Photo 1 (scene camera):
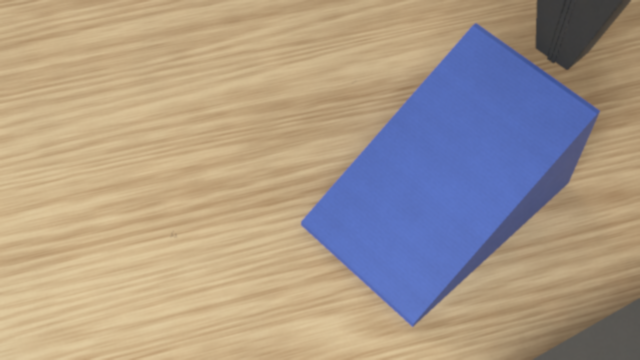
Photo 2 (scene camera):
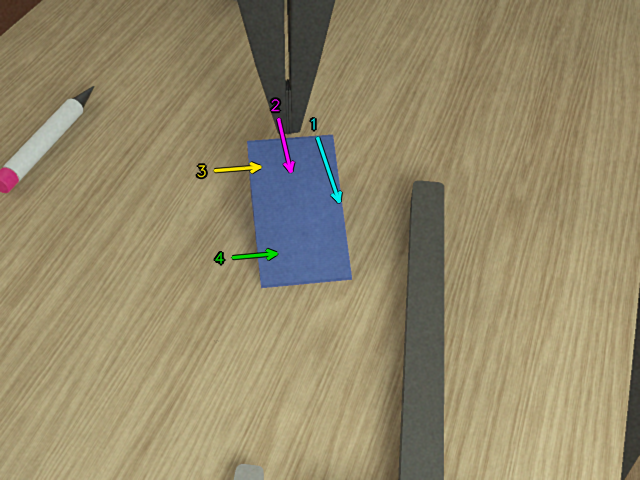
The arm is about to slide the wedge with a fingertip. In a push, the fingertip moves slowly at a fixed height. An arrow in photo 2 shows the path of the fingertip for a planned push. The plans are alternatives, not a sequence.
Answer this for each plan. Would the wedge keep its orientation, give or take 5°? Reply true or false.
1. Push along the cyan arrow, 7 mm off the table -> false
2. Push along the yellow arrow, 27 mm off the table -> false
